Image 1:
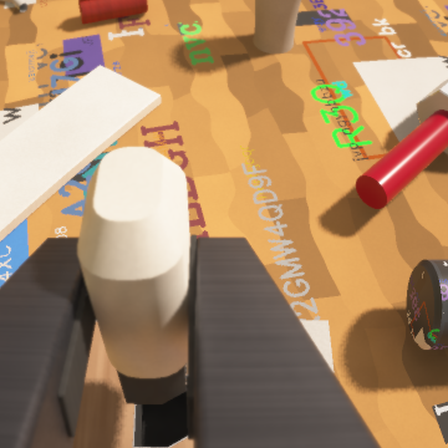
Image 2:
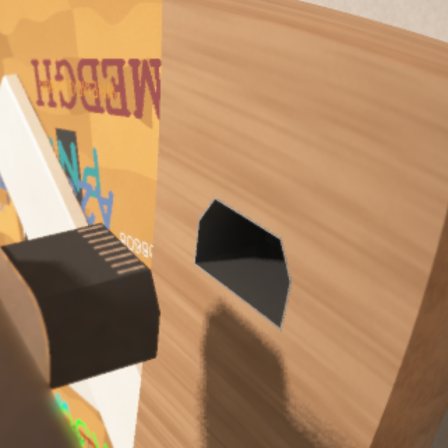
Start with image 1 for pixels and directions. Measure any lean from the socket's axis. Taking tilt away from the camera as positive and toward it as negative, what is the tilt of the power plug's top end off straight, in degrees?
+5°
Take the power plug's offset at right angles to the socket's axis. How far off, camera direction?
2 mm too far from the camera.
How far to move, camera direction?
2 mm toward the camera.
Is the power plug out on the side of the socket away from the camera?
Yes
